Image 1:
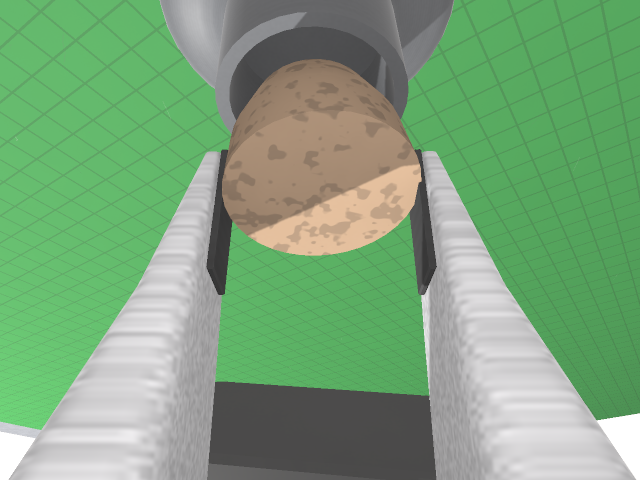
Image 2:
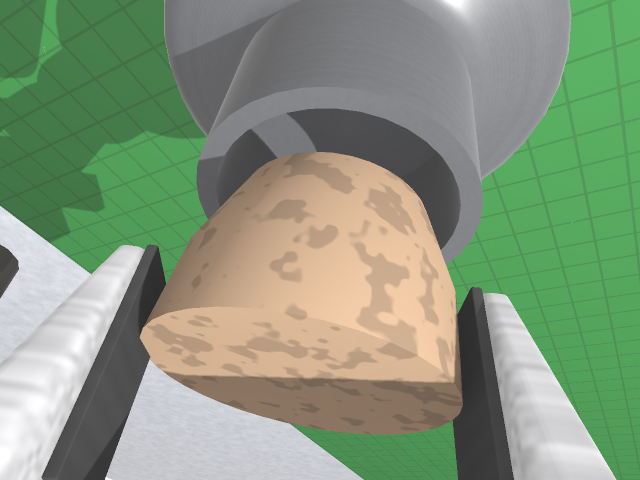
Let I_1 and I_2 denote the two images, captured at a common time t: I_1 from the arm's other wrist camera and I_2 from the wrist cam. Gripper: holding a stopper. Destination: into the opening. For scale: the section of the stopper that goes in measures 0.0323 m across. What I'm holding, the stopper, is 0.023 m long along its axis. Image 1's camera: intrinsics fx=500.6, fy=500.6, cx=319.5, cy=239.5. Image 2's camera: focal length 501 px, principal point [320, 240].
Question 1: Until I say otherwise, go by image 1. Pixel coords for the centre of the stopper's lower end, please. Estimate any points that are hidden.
[313, 114]

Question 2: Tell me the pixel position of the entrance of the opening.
[312, 101]

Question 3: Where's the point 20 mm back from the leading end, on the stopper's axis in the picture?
[321, 183]

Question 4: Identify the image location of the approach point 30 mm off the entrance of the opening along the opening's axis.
[316, 220]

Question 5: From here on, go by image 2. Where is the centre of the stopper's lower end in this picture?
[333, 218]

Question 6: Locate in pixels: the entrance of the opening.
[335, 210]

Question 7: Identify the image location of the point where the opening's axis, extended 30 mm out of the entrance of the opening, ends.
[301, 428]

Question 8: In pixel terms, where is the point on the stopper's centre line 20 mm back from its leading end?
[302, 361]

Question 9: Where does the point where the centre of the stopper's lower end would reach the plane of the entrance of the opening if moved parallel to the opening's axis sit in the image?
[335, 204]

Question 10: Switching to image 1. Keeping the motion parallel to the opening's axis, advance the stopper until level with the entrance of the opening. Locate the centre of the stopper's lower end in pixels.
[312, 106]

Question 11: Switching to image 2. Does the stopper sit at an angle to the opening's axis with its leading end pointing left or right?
Right

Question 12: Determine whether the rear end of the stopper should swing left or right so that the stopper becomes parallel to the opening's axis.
Right

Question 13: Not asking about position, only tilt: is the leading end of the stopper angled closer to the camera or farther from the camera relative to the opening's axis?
Closer

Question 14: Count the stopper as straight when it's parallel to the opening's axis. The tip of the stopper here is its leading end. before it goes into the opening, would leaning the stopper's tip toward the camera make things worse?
yes

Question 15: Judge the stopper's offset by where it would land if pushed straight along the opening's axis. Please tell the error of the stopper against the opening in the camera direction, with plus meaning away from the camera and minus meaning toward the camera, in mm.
-1.1 mm
